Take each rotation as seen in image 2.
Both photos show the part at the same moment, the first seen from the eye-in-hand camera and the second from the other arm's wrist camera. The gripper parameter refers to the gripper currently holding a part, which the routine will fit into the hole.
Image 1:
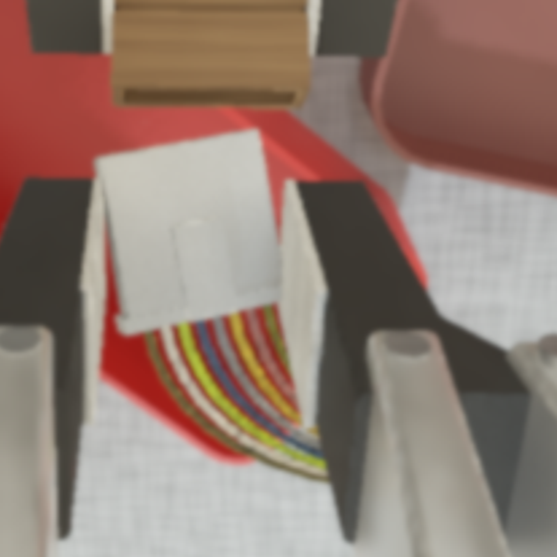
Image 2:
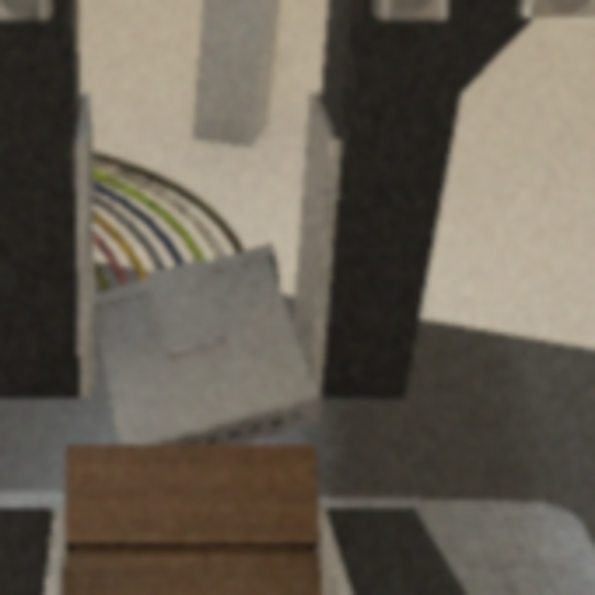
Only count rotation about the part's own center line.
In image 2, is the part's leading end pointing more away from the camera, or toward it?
Toward
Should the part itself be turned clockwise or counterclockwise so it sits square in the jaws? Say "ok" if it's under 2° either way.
Clockwise
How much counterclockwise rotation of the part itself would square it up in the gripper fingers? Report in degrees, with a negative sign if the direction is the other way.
-11.9
